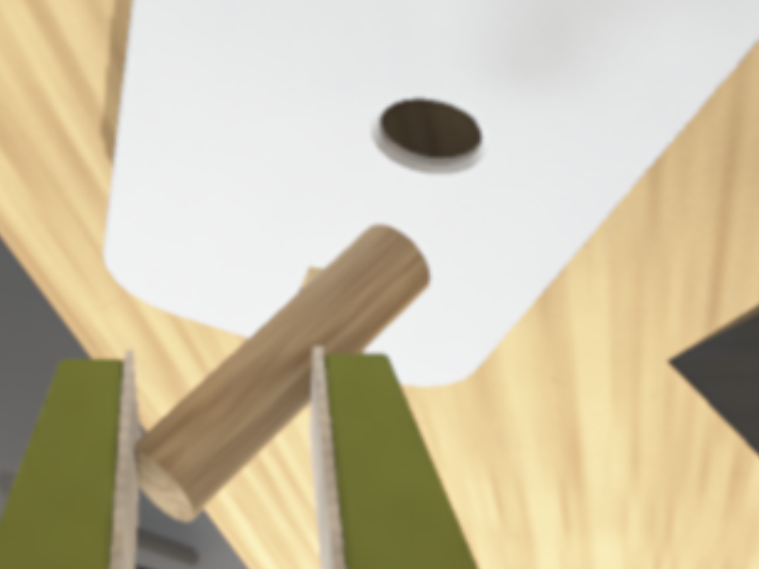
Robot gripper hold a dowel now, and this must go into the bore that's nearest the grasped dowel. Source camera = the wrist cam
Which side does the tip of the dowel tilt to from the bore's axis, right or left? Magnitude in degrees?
right, 27°

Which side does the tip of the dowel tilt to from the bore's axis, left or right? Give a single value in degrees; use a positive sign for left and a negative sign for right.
-27

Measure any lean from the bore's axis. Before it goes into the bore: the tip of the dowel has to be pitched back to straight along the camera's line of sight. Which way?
Toward the lens

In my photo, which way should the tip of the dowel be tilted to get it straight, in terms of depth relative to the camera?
Toward the camera

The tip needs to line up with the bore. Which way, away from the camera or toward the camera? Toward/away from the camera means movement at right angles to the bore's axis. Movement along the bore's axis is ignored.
away

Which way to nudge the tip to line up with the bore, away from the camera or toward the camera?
away

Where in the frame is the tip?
(396, 259)

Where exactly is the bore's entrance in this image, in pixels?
(428, 138)

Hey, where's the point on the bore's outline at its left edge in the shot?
(377, 126)

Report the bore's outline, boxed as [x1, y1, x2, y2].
[377, 102, 481, 170]

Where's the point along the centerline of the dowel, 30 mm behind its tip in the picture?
(188, 457)

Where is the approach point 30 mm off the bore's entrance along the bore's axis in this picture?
(361, 394)

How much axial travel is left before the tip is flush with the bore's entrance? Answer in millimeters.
15.8 mm
